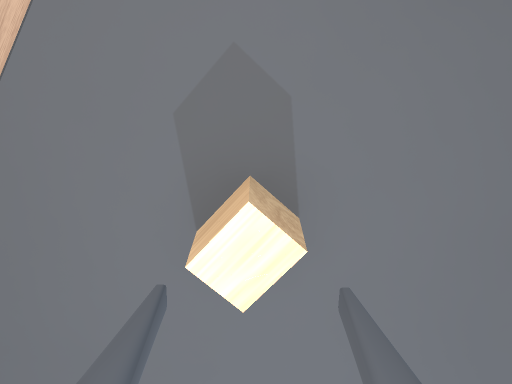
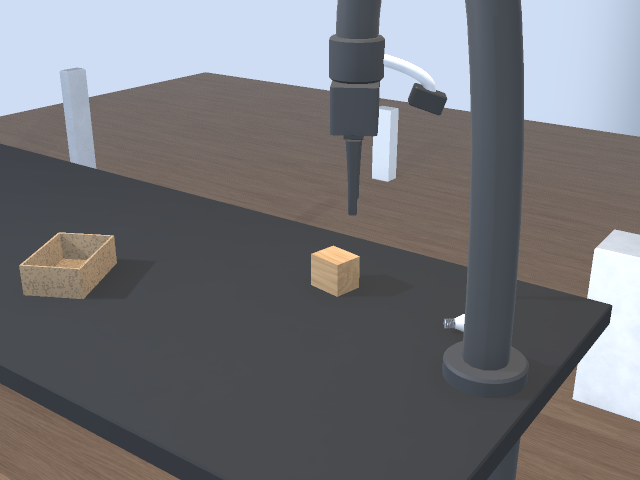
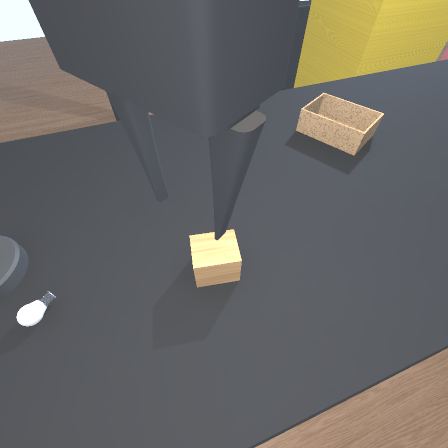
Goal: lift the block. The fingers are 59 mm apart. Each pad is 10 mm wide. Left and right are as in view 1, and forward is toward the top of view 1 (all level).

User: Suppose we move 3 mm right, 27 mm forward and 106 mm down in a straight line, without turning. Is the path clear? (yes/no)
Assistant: yes
